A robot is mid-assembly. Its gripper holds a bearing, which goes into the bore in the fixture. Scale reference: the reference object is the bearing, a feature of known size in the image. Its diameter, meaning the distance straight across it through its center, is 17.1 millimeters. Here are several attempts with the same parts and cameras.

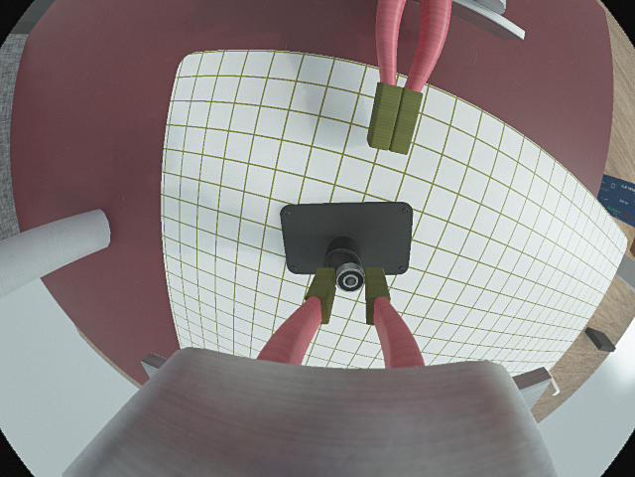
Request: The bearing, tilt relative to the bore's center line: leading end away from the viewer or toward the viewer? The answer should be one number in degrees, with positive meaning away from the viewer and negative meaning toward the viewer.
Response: -3

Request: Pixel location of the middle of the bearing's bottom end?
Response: (350,275)

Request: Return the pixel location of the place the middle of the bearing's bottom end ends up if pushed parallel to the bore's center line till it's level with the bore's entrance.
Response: (350,267)

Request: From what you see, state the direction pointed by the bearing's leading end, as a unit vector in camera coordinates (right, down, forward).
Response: [0.06, -0.43, 0.90]

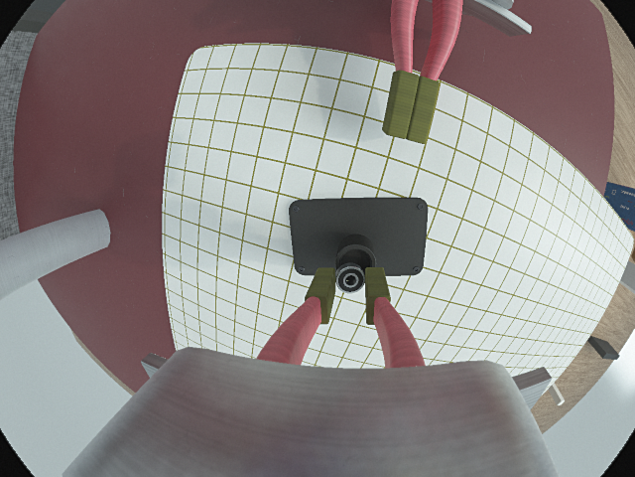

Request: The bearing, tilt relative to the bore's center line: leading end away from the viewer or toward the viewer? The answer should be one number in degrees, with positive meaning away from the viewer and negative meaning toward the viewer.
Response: 4

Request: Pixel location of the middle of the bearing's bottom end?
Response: (349,276)

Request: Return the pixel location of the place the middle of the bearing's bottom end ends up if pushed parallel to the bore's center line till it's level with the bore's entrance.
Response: (349,275)

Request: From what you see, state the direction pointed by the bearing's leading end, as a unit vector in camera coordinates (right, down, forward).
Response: [0.01, -0.24, 0.97]

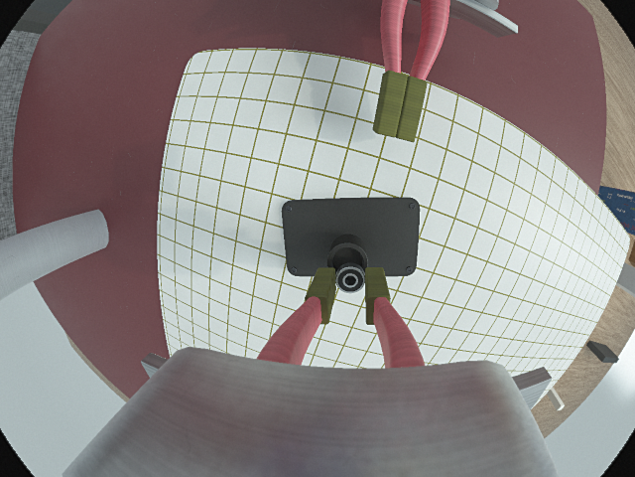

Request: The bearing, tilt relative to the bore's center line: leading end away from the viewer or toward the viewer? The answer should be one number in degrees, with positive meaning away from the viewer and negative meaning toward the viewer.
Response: -1

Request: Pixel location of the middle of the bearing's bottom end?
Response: (350,276)

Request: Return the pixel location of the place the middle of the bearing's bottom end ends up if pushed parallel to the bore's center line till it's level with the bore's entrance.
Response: (350,275)

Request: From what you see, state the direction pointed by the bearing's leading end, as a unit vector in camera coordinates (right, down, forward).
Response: [0.13, -0.28, 0.95]
